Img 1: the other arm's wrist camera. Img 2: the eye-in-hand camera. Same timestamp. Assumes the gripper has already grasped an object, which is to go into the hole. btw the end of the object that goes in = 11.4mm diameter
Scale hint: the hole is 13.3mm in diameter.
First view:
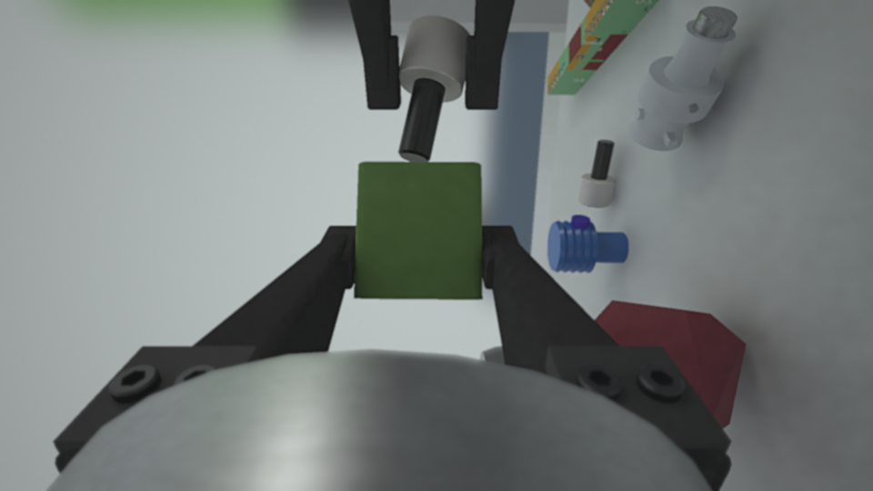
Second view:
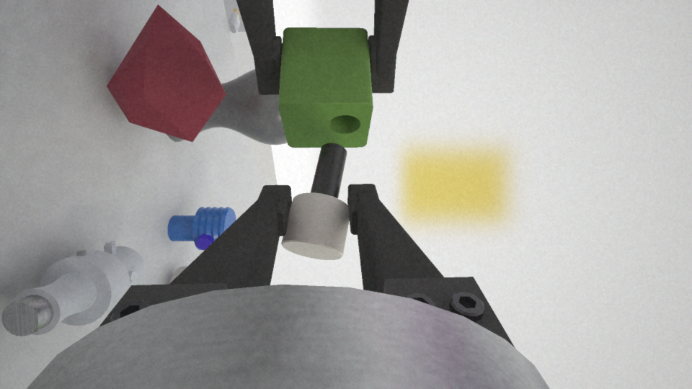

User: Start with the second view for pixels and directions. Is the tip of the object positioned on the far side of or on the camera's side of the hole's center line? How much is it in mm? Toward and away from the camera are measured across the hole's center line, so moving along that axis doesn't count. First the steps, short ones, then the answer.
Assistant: The second view: tip at (334, 149), hole at (344, 124)
The first view: tip at (413, 158), hole at (398, 175)
Let g be the gap along the axis, d the offset away from the second view's camera, and s the offset to the right in the second view
s ≈ -4.6 mm
In the second view it looks 10.0 mm out along the axis: 0.82 g + 0.57 d + 0.01 s = 10.0
In the first view it looks 6.0 mm out along the axis: 0.95 g - 0.3 d - 0.02 s = 6.0
Solving: g = 8.1 mm, d = 6.0 mm
Answer: 6.0 mm to the far side
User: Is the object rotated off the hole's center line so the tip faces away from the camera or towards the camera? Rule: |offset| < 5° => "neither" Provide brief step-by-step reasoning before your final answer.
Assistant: If it were straight, the object would be seen about 59° from end-on
It's seen about 58° from end-on
Its back end leans 59 - 58 = 1° towards the camera, so its tip points away from the camera
Answer: neither
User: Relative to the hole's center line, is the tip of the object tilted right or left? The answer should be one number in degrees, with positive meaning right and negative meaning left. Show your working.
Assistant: Tip at (334, 149)
30 mm back along its center line: (320, 213)
If it were straight, that would be at (335, 215)
The difference has a component of 15.4 px left
At about 2.57 px/mm, that's 15.4 / 2.57 = 6.0 mm
Its back end leans asin(6.0 / 30) = 12° that way, so its tip points right
Answer: 12
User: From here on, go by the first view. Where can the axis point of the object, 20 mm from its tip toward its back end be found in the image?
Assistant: (425, 103)
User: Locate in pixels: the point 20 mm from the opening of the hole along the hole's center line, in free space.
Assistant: (399, 117)
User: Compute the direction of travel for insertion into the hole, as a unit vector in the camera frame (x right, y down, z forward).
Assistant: [-0.01, 0.99, -0.14]
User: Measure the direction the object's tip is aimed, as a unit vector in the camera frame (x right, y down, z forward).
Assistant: [-0.21, 0.97, -0.10]
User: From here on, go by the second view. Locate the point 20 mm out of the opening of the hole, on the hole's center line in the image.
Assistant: (346, 167)
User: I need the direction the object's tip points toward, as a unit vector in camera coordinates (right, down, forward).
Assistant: [0.17, -0.90, 0.41]
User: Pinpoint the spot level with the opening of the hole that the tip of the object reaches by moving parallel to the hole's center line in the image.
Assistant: (334, 133)
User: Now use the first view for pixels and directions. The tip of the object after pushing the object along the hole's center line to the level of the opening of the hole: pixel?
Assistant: (413, 181)
